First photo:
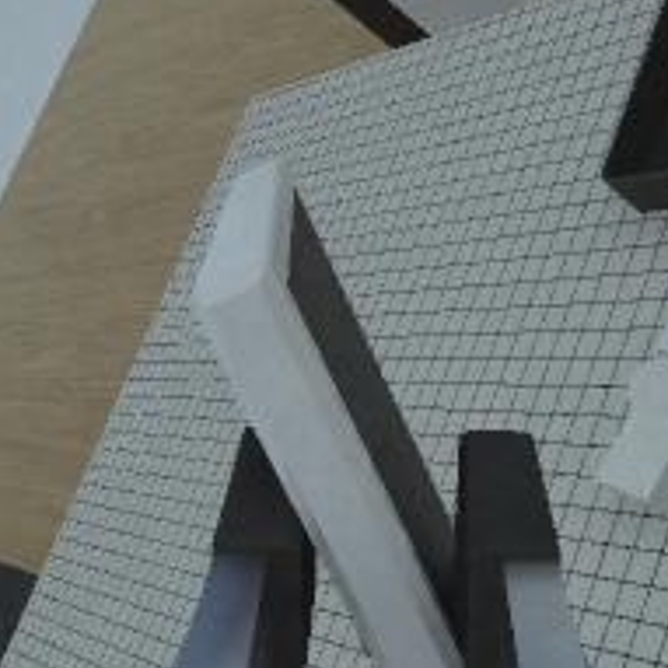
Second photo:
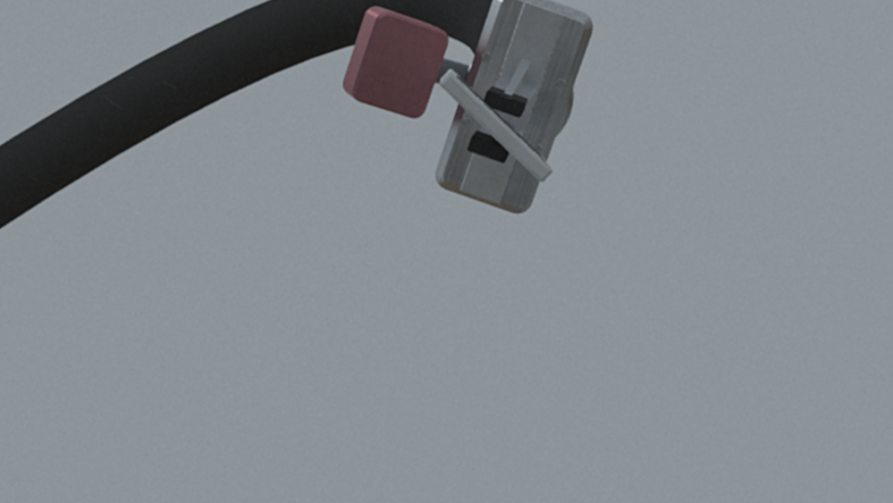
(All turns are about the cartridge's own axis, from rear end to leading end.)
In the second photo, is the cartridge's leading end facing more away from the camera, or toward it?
toward
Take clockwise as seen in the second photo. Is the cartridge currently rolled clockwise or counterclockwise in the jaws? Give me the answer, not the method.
clockwise
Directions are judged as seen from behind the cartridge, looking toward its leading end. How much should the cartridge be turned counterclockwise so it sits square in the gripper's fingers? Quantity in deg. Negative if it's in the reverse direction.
-25
